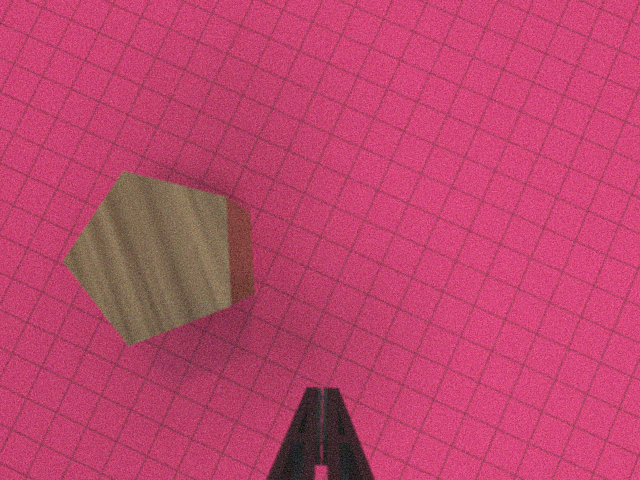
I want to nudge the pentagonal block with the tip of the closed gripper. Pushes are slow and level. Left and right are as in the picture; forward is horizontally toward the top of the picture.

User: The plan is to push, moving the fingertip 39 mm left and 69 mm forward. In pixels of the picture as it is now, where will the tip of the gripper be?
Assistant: (207, 193)

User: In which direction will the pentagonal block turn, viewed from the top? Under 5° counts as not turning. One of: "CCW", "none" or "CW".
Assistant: CCW
